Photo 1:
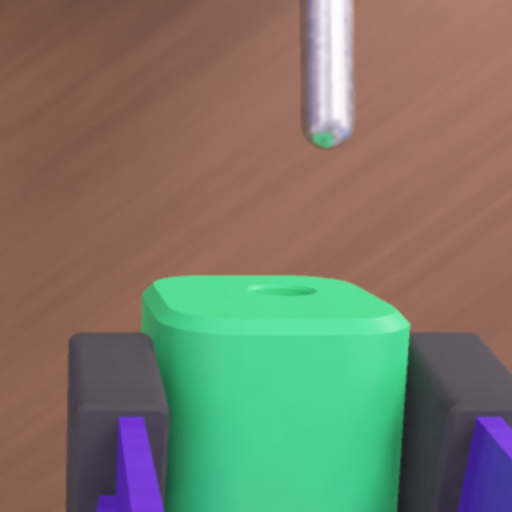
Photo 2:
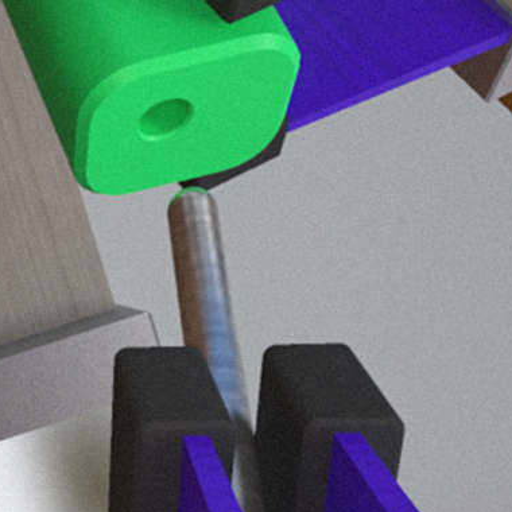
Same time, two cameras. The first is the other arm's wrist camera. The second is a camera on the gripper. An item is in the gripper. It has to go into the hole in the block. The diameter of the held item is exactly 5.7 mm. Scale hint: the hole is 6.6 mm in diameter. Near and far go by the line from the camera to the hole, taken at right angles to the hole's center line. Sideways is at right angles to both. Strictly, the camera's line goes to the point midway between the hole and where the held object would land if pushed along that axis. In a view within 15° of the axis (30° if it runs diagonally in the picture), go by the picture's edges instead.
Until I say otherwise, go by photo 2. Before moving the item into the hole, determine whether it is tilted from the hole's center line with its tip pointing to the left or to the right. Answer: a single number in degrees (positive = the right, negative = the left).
13.3
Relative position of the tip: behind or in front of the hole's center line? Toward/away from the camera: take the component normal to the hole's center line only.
in front
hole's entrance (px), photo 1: (281, 289)
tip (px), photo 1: (328, 148)
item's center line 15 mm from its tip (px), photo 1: (326, 11)
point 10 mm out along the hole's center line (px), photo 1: (285, 196)
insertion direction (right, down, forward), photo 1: [0.00, 0.98, 0.19]
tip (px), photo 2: (189, 193)
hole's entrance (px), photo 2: (165, 119)
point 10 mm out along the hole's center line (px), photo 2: (194, 181)
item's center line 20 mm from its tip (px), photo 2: (211, 346)
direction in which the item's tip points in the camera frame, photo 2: [-0.02, -0.86, 0.51]
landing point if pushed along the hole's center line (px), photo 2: (144, 97)
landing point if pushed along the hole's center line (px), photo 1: (320, 285)
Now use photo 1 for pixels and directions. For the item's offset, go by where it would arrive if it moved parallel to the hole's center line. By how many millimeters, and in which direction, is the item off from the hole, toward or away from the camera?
4 mm away from the camera
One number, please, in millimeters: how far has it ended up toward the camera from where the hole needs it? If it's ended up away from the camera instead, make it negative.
-4 mm
